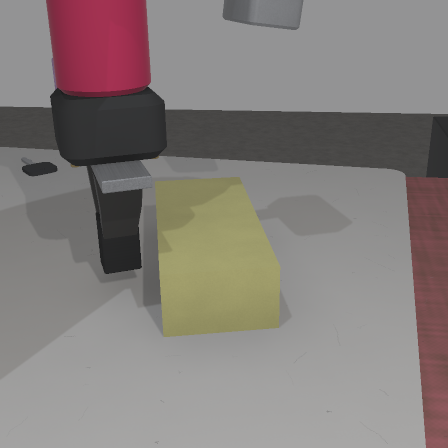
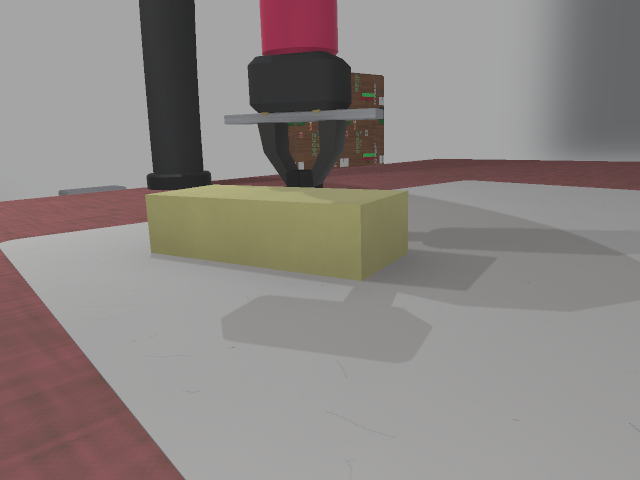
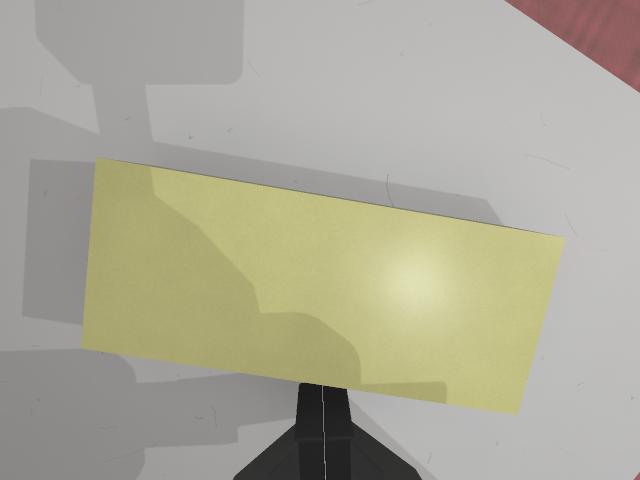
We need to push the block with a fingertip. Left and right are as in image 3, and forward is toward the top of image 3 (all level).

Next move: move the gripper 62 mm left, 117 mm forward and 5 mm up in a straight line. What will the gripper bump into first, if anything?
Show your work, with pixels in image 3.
Path of the gripper's tip: (323, 406) to (135, 93)
Height above the table: 13 mm to 18 mm
After 13 mm, a finger hits the block at (344, 387).
Answer: The block
